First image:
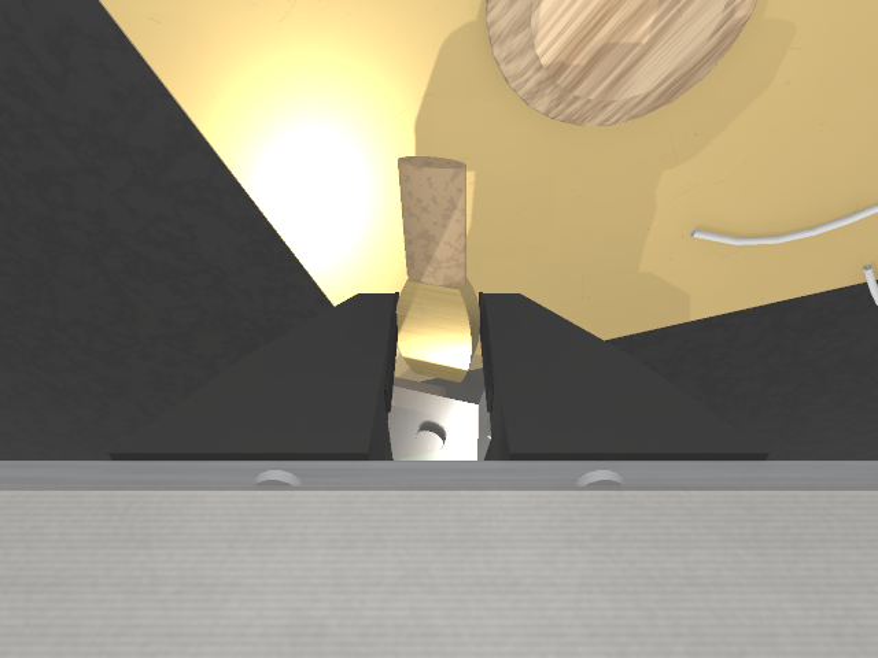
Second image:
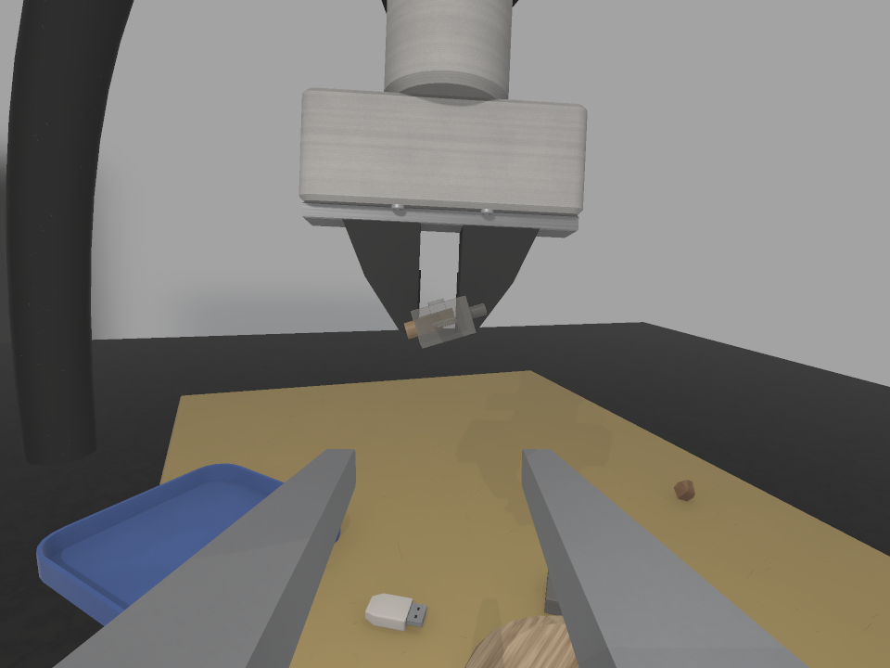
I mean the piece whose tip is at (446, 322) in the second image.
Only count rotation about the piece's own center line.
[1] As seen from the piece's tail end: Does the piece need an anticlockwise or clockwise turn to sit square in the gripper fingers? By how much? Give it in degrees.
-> Anticlockwise, 18.5°
